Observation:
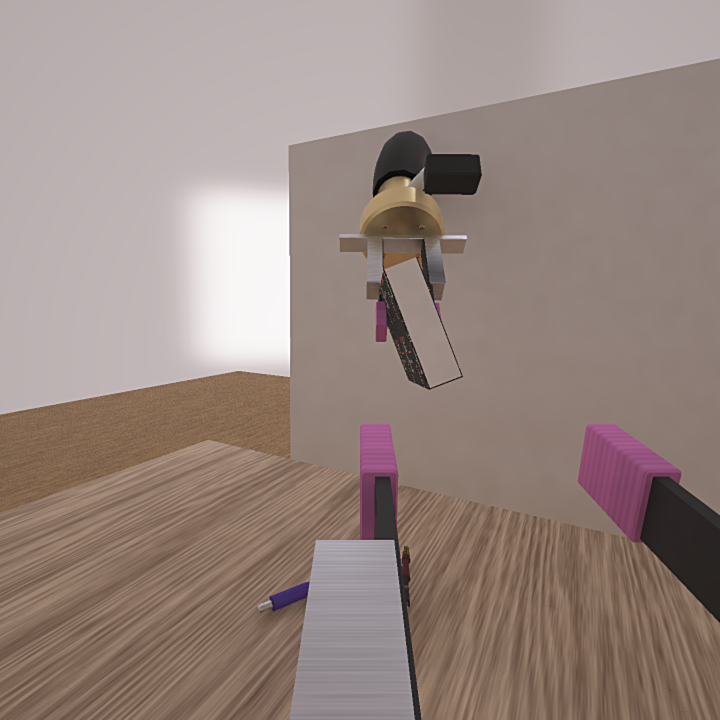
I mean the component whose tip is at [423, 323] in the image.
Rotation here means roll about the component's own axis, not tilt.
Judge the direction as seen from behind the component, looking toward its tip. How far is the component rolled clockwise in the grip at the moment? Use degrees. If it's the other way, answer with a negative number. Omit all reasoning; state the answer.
22
